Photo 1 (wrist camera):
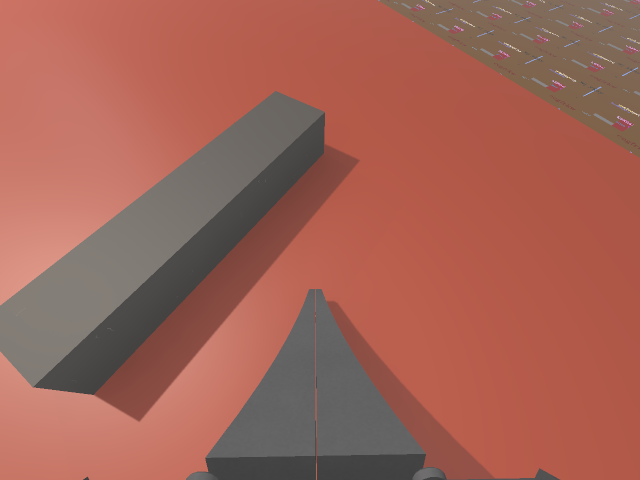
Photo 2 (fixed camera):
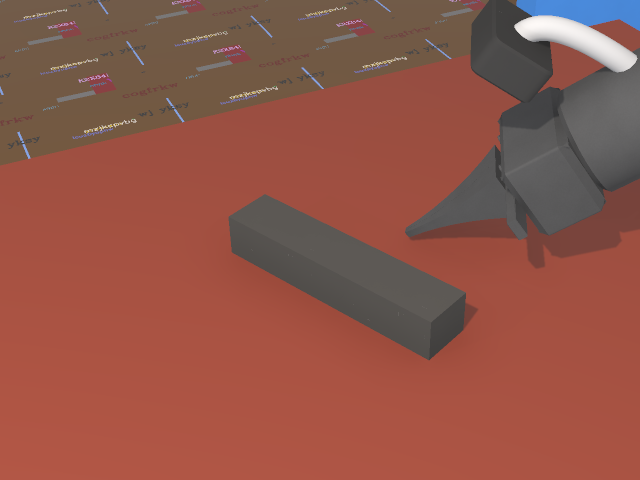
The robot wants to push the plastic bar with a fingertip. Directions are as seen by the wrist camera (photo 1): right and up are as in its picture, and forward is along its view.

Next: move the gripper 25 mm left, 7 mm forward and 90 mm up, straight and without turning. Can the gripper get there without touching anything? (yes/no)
yes
